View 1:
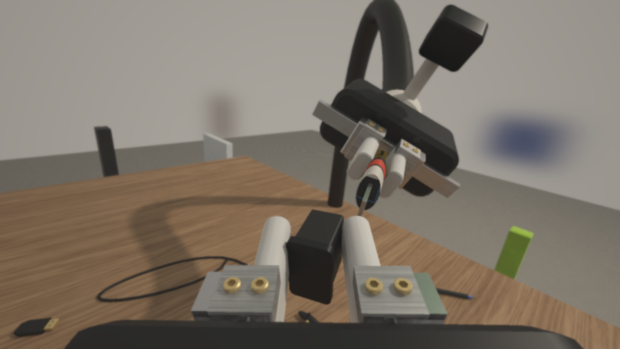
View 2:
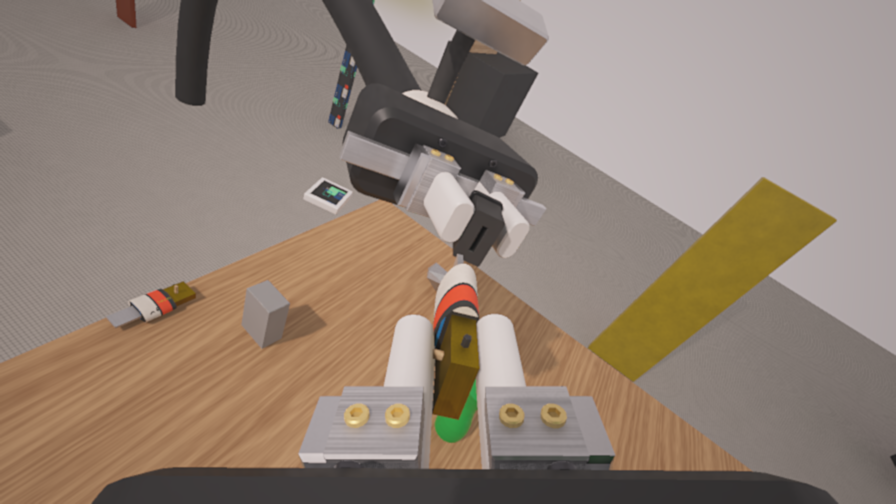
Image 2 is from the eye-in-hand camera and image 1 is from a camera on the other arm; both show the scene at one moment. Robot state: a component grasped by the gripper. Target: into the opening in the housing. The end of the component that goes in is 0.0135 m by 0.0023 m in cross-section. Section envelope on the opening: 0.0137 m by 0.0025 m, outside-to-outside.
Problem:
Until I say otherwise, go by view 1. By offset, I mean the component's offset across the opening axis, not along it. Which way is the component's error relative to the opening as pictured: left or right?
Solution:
Right
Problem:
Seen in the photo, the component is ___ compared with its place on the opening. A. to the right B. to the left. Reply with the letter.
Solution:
A
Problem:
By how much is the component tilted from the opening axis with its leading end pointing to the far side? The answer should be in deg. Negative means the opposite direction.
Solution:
0.2
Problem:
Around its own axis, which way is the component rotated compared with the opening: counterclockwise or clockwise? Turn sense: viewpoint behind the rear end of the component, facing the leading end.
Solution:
Counterclockwise
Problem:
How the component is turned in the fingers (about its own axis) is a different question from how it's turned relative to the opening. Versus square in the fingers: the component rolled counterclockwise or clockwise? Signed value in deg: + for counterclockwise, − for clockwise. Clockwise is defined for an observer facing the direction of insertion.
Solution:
-16.4
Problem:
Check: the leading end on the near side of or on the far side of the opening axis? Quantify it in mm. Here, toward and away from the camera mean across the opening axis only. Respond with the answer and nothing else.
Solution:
Far side, 0.9 mm
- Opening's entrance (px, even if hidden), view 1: [326, 235]
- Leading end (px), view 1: [361, 210]
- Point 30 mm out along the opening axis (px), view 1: [343, 201]
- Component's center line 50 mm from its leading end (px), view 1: [376, 170]
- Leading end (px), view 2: [455, 268]
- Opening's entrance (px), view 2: [478, 239]
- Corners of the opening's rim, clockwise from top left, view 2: [482, 226], [487, 228], [473, 252], [468, 250]
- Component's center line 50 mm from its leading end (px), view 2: [455, 353]
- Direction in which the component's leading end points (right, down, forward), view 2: [0.04, -0.47, 0.88]
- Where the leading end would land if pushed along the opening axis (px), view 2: [455, 237]
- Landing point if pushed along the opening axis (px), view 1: [348, 246]
